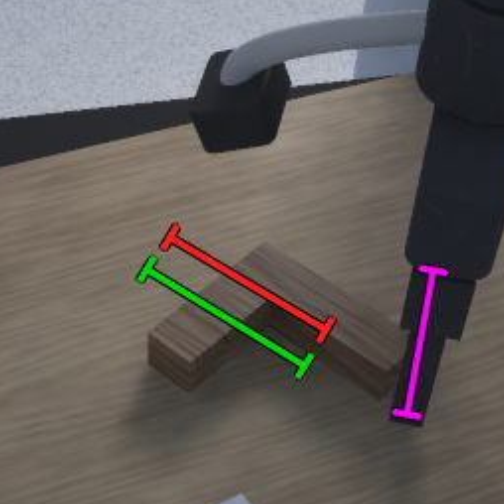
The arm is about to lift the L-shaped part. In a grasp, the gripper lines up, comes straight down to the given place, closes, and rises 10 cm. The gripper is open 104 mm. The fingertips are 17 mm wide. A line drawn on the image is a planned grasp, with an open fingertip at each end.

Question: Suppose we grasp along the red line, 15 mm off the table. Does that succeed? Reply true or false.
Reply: false
